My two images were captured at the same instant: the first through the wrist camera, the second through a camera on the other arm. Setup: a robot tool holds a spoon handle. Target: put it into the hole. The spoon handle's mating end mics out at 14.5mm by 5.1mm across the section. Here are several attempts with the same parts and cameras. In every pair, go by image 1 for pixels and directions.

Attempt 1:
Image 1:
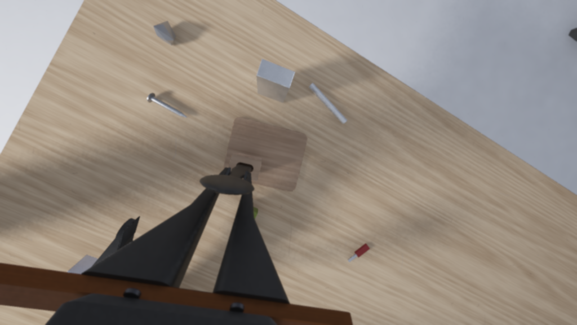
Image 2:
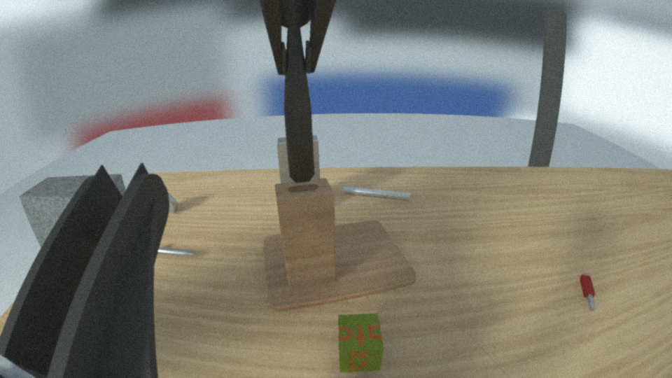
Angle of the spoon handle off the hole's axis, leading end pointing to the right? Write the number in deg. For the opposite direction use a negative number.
0

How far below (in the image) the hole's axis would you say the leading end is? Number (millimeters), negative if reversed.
0.0

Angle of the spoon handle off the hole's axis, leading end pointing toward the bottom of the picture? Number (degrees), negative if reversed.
0

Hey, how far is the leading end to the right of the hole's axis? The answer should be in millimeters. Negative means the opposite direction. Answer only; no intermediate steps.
0.0
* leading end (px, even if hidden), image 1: [244, 167]
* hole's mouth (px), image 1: [244, 167]
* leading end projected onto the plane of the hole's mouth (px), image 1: [244, 167]
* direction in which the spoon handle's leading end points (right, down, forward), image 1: [-0.12, -0.06, 0.99]

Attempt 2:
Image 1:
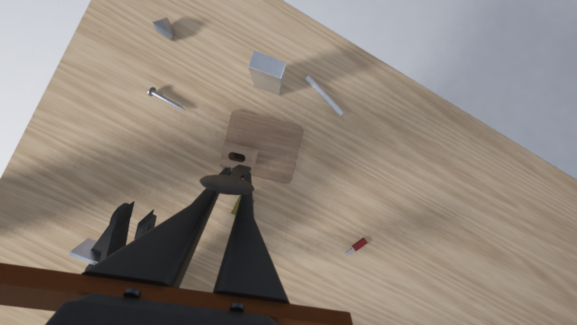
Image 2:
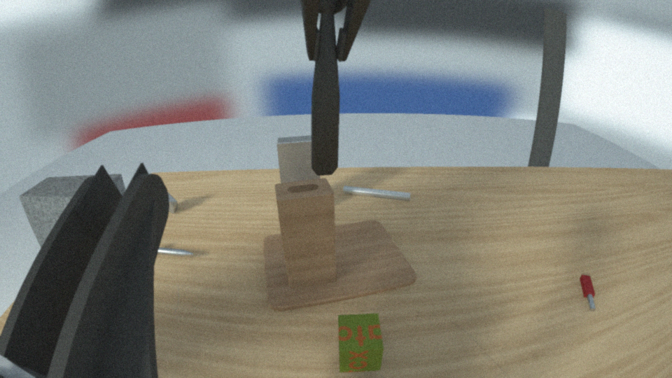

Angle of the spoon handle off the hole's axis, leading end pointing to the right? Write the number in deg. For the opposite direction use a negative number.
-3

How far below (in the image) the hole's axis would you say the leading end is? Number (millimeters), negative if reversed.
10.4

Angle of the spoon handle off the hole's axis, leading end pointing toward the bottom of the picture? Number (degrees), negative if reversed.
0

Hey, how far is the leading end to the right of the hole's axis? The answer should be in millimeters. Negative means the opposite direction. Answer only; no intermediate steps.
9.2
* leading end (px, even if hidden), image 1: [244, 167]
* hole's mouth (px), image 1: [236, 157]
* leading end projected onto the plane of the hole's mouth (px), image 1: [245, 167]
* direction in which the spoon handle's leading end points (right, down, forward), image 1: [-0.12, -0.06, 0.99]

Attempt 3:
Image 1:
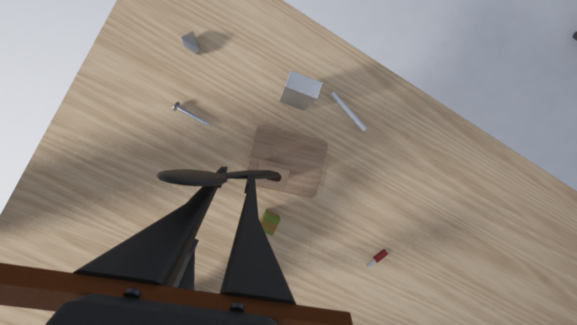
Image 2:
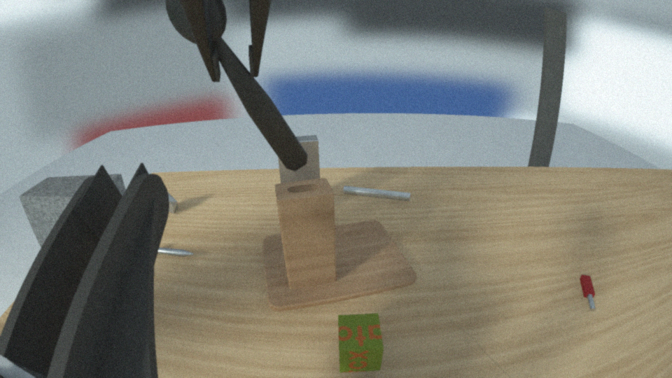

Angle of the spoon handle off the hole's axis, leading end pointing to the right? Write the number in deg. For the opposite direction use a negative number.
28

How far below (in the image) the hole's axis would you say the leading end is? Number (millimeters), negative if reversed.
-4.4

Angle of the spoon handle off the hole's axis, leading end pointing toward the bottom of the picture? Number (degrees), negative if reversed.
5

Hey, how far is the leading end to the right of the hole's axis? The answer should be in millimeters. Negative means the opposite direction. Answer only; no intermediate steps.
1.0
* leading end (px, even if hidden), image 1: [274, 173]
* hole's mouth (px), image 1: [273, 176]
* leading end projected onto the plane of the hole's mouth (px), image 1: [274, 172]
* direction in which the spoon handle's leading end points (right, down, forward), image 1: [0.35, 0.03, 0.94]

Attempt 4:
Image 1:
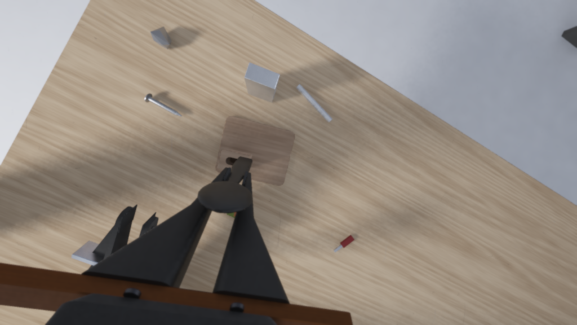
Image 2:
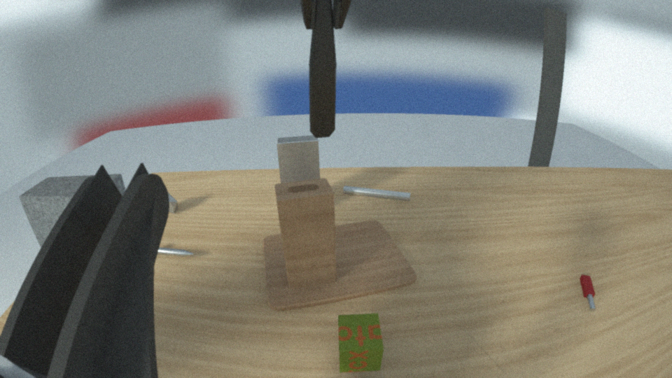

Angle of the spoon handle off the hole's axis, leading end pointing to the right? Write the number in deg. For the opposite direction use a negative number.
1

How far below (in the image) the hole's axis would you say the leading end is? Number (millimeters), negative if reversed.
-4.0

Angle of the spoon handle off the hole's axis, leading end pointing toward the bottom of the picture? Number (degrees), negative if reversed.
-8

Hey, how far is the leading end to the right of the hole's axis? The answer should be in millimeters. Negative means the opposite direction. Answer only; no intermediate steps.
15.3
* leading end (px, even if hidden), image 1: [245, 159]
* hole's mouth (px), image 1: [233, 161]
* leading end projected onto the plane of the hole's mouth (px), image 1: [247, 158]
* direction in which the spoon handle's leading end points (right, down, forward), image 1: [-0.10, -0.20, 0.98]

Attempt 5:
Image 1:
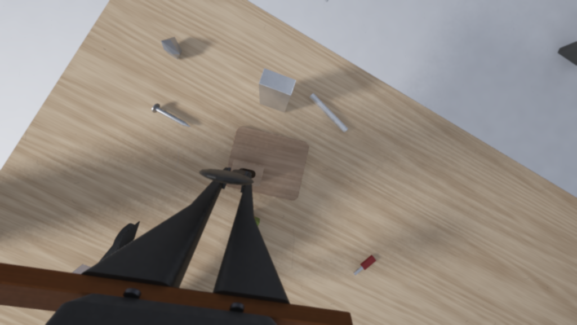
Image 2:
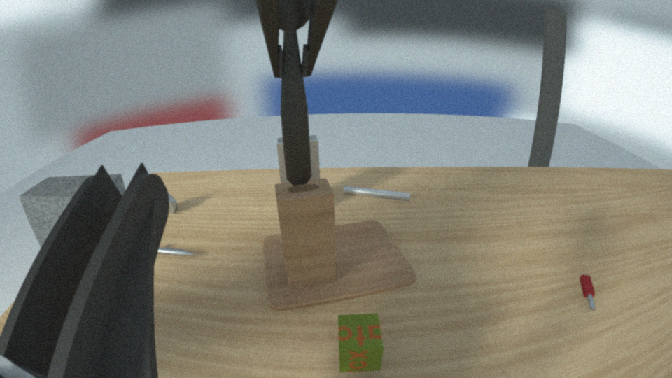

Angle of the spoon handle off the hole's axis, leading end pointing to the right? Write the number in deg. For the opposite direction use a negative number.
0

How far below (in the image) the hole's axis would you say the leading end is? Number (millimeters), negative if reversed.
-0.2

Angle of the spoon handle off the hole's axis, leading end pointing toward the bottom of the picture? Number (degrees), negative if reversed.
0

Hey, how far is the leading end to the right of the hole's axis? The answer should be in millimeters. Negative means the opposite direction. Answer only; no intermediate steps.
-1.8
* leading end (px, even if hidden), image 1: [244, 173]
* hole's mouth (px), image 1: [246, 173]
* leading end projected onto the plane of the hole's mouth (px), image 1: [245, 173]
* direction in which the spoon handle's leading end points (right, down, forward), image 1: [-0.12, 0.03, 0.99]
